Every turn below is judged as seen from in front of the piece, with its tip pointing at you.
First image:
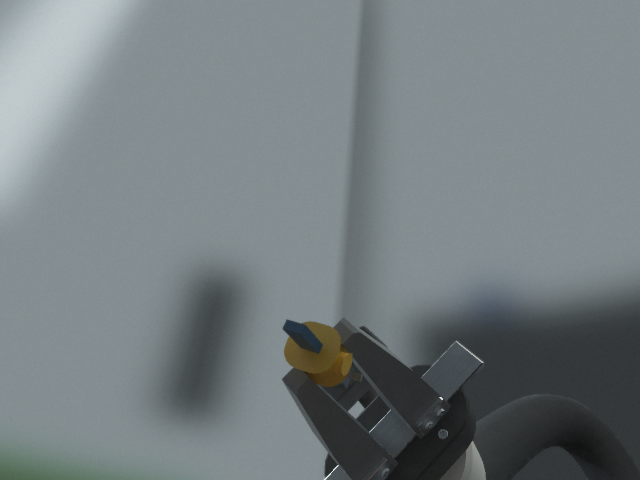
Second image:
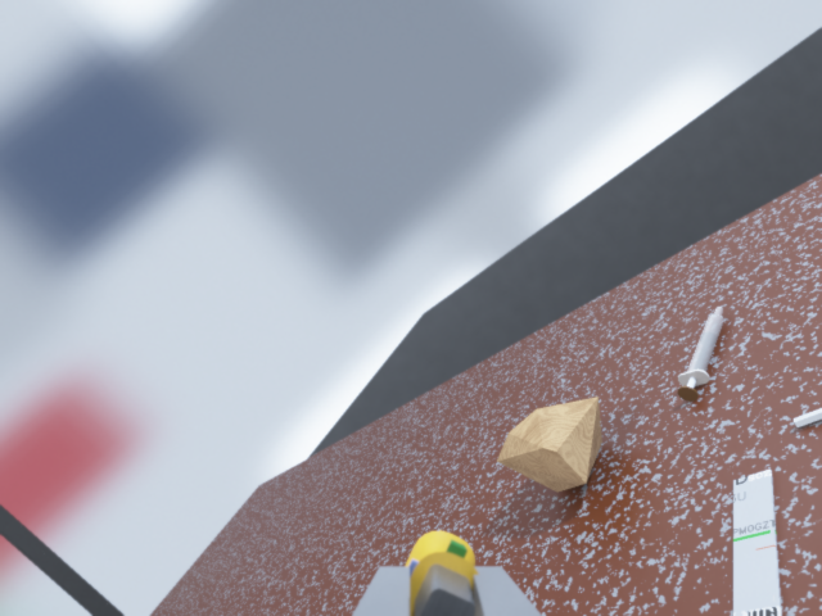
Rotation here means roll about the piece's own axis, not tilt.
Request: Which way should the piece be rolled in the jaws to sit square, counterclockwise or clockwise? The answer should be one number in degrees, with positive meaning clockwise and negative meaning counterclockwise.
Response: 25
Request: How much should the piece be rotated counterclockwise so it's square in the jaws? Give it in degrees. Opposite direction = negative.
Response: -25
